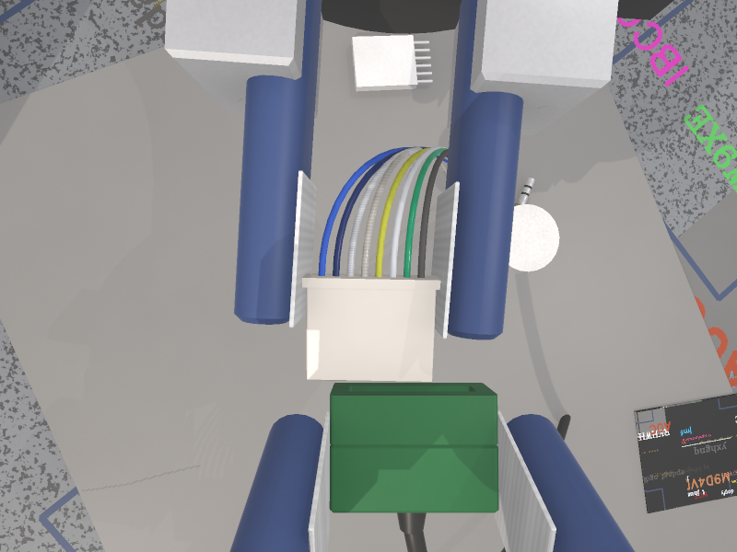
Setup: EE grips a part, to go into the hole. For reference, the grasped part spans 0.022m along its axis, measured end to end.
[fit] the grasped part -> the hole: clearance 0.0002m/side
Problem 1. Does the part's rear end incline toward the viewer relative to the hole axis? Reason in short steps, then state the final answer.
If it were straight, the part would be seen about 79° from end-on
It's seen about 68° from end-on
Its rear end leans 79 - 68 = 11° toward the viewer, so its leading end points away from the viewer
Final answer: yes

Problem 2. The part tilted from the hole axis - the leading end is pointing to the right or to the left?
left

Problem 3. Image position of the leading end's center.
[369, 376]

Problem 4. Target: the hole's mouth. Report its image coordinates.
[411, 388]

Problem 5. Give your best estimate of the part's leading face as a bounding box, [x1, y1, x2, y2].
[306, 371, 432, 383]

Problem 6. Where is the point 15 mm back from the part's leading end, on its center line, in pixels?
[370, 310]

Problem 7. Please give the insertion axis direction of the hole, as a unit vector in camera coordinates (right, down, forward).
[0.00, 1.00, -0.04]

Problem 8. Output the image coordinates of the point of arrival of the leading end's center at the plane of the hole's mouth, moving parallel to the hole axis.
[369, 388]

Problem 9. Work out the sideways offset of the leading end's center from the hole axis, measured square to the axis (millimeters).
9.1
